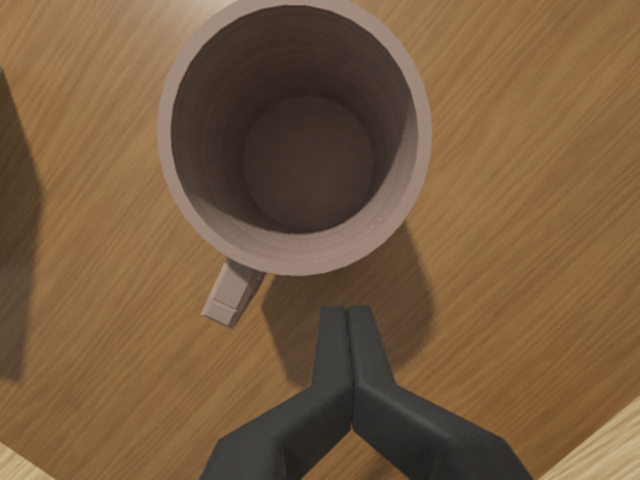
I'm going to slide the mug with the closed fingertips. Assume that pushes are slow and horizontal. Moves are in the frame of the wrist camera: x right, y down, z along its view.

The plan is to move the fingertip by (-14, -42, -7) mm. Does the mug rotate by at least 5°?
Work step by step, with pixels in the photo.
The push goes from (345, 329) to (301, 199).
In the photo, it goes mostly up.
The center of mass is at (297, 173). Projected to the push's height, it's at (288, 167).
The push's line passes through the center of mass.
Pushing up, through the center of mass, slides it with almost no turn.
Answer: No
